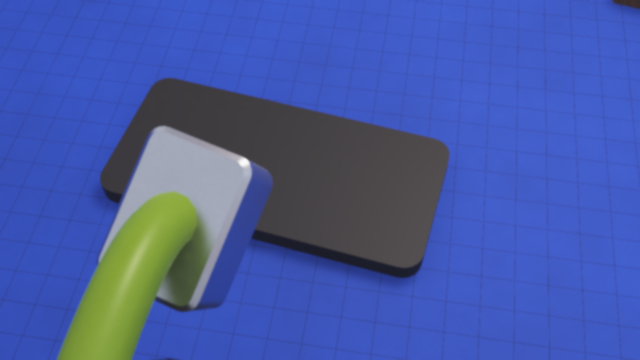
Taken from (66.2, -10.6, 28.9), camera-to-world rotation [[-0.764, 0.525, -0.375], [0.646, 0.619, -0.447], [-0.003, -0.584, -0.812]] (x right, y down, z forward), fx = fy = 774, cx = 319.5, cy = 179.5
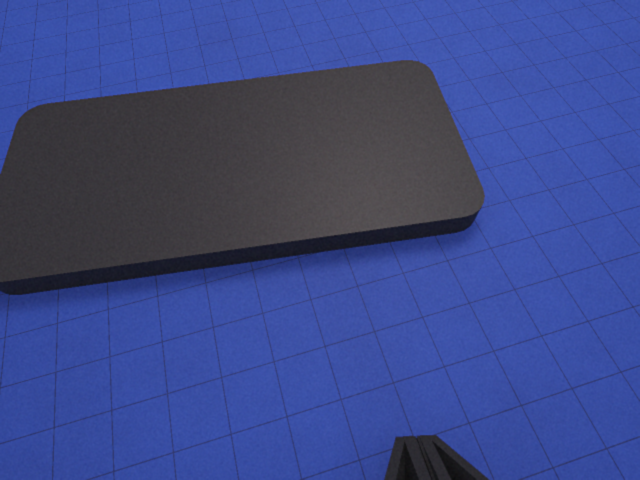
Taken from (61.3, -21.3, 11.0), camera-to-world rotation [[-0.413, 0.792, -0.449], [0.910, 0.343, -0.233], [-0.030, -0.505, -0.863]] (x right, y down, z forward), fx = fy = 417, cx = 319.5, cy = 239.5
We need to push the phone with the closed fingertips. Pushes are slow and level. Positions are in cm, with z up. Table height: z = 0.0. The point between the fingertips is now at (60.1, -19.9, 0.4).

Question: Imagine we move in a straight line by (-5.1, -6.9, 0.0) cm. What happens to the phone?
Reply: It slides along with almost no turn.

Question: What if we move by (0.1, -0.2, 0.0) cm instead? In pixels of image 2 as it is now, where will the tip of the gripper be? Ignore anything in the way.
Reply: (408, 457)
